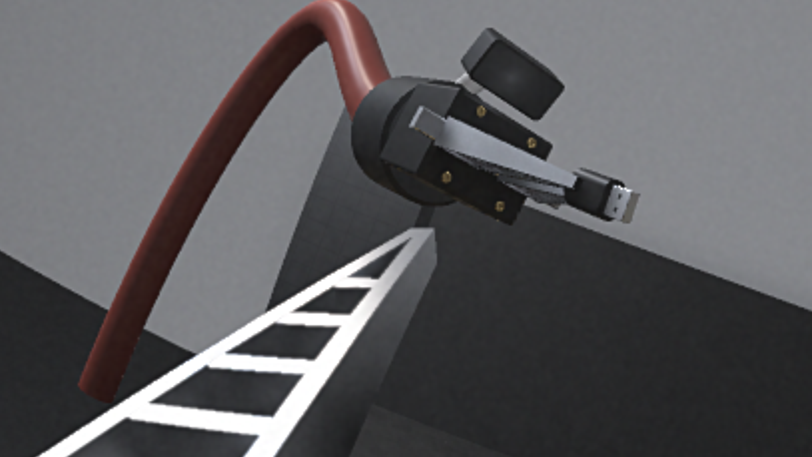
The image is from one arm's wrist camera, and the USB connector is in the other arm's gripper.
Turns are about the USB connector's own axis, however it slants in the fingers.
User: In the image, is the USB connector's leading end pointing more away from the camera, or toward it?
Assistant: Toward

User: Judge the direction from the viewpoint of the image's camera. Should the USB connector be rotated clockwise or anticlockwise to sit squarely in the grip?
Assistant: Clockwise

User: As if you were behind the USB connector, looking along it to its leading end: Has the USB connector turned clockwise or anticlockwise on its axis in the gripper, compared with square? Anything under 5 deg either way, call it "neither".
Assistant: Clockwise
